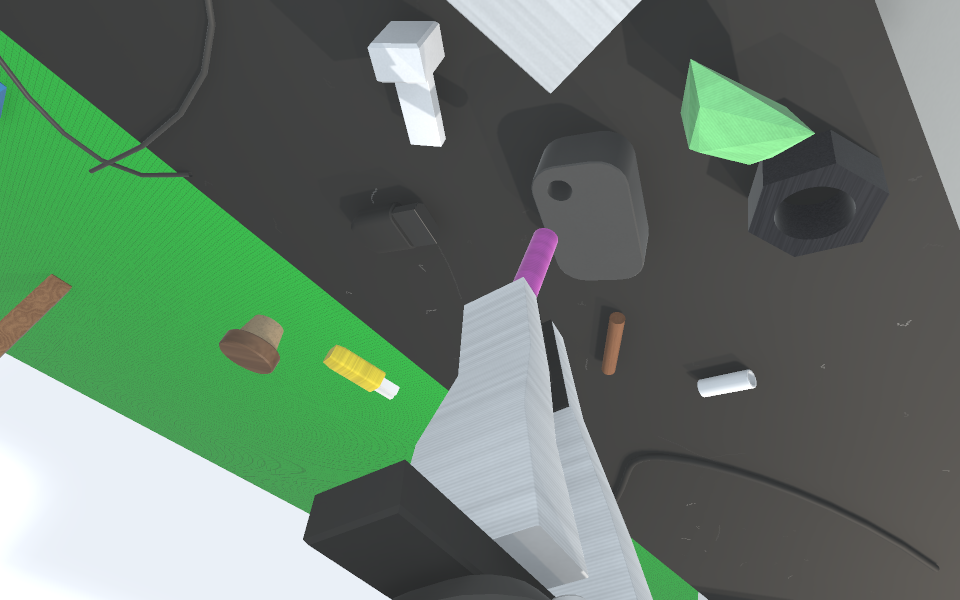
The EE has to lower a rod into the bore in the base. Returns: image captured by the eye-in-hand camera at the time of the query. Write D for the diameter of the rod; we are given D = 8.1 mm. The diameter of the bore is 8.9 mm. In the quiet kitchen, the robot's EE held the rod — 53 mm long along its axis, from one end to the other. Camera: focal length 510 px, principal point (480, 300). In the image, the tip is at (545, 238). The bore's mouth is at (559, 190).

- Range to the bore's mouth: 18.3 cm
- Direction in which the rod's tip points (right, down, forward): [0.34, -0.71, 0.62]
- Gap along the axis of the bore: 24.1 mm
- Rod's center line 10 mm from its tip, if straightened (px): (538, 260)
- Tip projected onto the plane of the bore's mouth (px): (561, 190)

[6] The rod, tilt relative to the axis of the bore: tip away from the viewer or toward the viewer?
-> Away

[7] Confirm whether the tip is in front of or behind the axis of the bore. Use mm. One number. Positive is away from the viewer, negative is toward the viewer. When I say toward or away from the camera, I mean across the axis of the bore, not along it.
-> -0.3

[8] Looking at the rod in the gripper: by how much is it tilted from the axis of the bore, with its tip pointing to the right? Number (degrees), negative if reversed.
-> 3
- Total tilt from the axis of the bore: 4 deg
